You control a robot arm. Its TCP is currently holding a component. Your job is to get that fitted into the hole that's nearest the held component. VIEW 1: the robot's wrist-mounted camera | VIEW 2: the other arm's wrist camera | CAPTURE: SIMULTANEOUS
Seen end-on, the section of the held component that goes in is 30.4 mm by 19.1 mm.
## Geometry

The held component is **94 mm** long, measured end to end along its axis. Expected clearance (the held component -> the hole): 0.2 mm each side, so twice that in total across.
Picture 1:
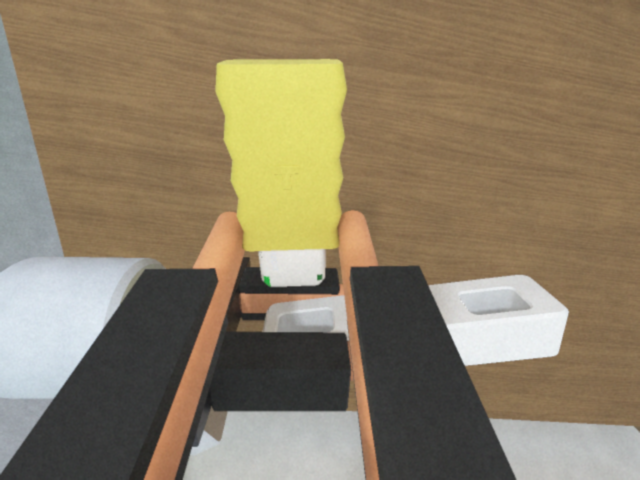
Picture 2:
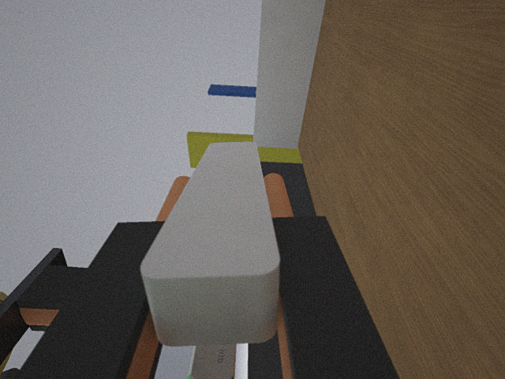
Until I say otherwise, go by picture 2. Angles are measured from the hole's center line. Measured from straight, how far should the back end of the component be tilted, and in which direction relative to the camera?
9°, toward the camera
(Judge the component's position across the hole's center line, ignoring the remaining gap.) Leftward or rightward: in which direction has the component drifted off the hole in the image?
Leftward
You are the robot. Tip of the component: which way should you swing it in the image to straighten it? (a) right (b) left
b
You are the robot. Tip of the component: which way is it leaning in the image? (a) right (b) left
a
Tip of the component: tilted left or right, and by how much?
Right by 8°
